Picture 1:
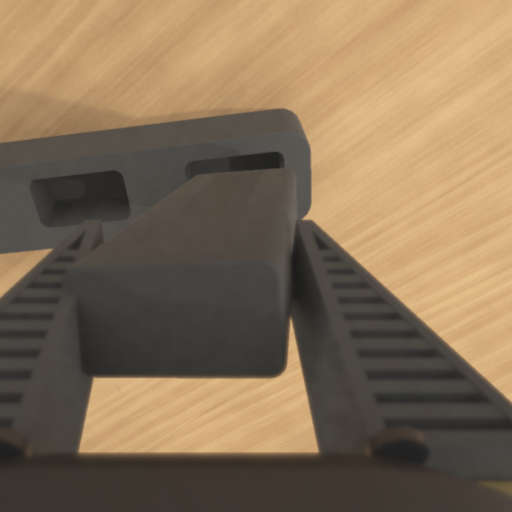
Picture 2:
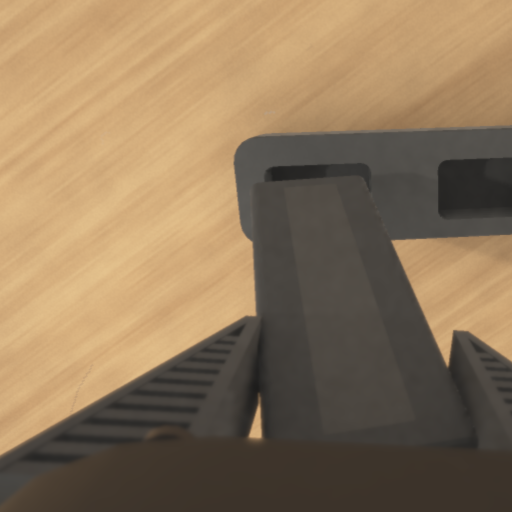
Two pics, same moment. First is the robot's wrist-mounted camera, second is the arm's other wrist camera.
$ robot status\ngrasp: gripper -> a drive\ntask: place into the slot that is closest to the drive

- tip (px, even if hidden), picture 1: (244, 200)
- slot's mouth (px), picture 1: (235, 182)
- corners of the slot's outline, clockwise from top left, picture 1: (183, 162), (283, 150), (286, 202), (191, 212)
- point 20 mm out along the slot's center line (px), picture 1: (238, 211)
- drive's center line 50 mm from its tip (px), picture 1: (219, 242)
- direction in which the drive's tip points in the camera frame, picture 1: [0.19, -0.32, 0.93]
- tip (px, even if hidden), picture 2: (310, 207)
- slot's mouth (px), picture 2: (319, 195)
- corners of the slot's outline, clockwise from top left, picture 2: (263, 166), (370, 162), (373, 223), (268, 227)
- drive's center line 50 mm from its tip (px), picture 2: (335, 314)
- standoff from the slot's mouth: 15.0 mm
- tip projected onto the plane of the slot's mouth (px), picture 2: (312, 199)
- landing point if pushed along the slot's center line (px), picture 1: (241, 178)

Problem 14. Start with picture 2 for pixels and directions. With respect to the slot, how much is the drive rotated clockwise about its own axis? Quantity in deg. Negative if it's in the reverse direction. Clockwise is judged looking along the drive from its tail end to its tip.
0

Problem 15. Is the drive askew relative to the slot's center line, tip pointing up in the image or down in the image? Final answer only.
up

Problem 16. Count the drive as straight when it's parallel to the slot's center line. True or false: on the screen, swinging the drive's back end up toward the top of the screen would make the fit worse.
False

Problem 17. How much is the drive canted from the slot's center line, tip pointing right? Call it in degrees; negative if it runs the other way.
-8

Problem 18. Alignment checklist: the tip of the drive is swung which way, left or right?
left

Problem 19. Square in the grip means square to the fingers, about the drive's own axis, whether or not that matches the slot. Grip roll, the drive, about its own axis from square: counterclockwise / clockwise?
counterclockwise

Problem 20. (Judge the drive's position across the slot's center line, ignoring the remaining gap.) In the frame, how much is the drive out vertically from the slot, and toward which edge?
1.1 mm, toward the bottom edge

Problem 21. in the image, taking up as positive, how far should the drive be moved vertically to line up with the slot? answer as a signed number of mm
+1.1 mm

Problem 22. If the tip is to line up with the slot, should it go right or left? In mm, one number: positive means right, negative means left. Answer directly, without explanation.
2.0

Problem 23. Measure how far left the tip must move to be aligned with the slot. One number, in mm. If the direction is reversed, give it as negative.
-2.0
